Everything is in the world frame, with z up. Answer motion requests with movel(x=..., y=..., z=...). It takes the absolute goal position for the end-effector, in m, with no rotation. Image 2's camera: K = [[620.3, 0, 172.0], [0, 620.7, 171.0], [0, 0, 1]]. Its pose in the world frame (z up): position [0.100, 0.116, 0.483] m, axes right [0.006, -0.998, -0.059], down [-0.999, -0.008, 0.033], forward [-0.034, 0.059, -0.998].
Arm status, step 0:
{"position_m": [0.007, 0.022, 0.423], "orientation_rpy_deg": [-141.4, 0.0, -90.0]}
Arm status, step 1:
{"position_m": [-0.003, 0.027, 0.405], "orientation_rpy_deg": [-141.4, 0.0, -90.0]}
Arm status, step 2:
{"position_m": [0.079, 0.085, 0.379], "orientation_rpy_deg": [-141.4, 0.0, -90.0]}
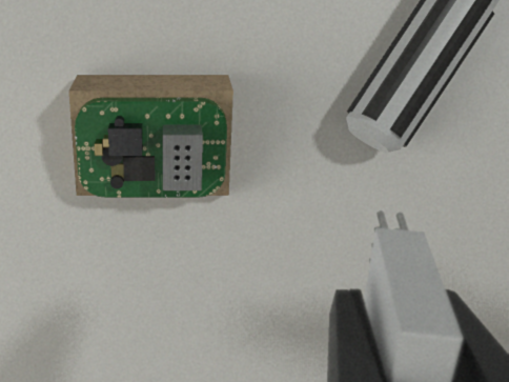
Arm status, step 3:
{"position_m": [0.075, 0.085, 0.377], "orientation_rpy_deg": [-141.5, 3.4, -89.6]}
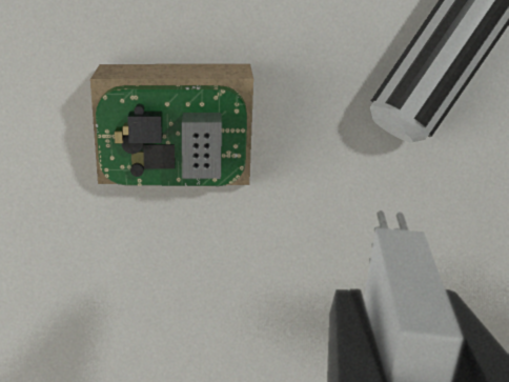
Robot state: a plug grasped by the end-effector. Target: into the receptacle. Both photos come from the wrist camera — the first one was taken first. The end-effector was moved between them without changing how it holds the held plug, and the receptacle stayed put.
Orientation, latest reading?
[-141.5, 3.4, -89.6]
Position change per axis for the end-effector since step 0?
[0.068, 0.063, -0.046]
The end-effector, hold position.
movel(x=0.075, y=0.085, z=0.377)
